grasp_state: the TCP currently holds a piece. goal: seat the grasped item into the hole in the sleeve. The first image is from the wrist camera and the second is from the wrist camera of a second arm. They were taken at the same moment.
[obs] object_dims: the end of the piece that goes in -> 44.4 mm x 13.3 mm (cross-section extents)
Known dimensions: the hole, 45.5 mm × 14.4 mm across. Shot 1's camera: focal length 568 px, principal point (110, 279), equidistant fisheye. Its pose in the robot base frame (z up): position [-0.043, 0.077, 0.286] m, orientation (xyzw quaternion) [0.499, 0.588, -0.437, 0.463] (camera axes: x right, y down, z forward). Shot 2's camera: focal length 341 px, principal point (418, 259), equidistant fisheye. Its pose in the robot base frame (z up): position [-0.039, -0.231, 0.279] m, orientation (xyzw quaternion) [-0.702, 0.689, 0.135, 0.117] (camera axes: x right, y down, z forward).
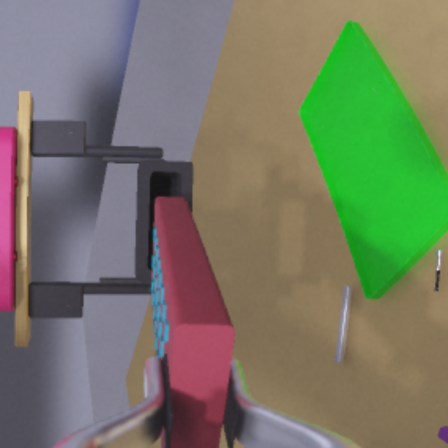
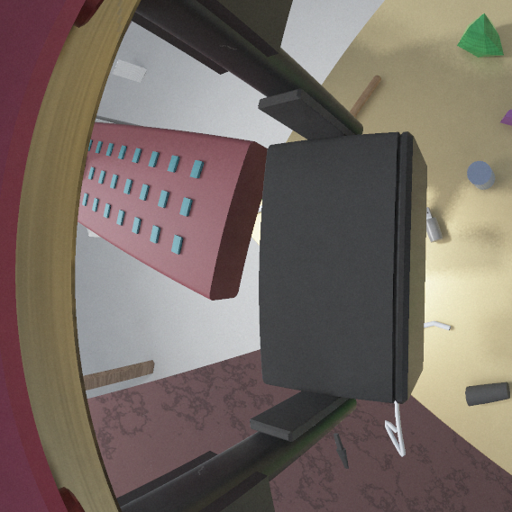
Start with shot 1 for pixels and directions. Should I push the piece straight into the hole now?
No. Tilt the piece's back end 16 deg toward the top of the picture, pivoting on its leading end. Move the piece 11 mm toward the top of the picture. Then push it straight in.

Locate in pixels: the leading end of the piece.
(168, 247)

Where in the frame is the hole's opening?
(164, 221)

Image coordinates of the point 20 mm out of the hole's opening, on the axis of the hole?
(168, 221)

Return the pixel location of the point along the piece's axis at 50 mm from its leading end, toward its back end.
(176, 293)

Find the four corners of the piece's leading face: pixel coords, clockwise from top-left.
(155, 196), (187, 197), (180, 295), (150, 294)

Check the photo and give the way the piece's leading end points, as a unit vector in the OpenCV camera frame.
[0.04, -0.37, 0.93]

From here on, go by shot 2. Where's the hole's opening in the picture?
(285, 264)

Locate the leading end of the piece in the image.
(241, 223)

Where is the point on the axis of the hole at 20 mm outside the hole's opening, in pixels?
(227, 263)

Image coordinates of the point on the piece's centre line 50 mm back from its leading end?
(146, 191)

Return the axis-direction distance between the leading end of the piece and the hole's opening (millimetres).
16 mm

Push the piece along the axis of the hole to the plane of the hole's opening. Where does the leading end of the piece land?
(289, 221)

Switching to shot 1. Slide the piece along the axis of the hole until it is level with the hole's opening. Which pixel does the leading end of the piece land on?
(165, 245)

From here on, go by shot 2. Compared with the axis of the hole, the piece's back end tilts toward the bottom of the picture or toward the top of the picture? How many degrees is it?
up, 16 deg

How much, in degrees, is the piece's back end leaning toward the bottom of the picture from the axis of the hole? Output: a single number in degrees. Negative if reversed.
-16
